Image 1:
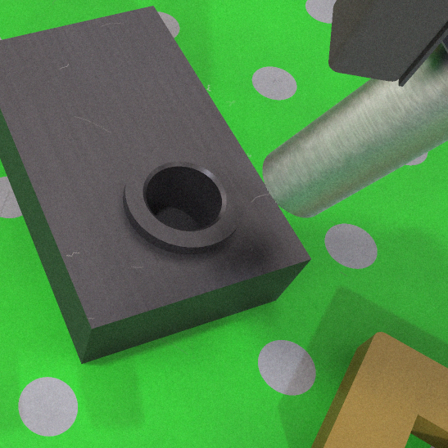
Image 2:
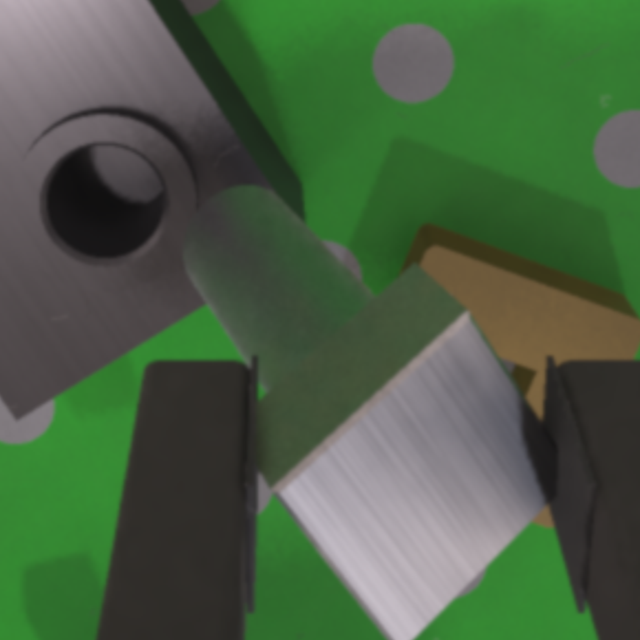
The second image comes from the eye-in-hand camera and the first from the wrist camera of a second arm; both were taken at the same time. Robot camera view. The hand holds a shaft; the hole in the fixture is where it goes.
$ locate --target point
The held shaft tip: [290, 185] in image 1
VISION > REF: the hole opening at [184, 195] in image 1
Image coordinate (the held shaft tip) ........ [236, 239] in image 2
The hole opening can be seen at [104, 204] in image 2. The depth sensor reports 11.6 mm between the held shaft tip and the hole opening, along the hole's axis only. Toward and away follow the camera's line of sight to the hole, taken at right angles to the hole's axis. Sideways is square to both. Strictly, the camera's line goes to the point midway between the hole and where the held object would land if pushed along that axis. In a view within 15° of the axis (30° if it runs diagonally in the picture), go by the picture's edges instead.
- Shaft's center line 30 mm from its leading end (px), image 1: [412, 106]
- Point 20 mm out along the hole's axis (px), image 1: [207, 141]
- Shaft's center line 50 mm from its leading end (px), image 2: [407, 450]
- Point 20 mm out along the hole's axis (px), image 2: [82, 267]
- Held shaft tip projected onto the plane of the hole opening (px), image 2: [238, 204]
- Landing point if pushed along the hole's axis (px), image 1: [271, 214]
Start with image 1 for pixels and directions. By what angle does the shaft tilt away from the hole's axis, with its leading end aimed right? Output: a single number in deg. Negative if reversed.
-19
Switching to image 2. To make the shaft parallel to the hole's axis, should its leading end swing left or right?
Right
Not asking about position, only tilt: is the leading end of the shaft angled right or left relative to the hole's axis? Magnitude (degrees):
Left, 20°
